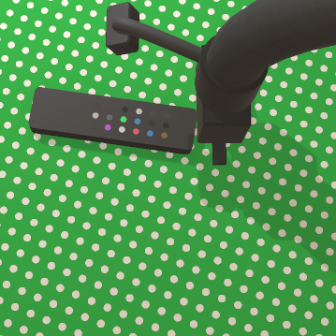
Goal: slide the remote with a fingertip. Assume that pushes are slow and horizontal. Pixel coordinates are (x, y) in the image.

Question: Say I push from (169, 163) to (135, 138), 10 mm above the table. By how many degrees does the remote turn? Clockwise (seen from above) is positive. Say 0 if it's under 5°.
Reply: -10
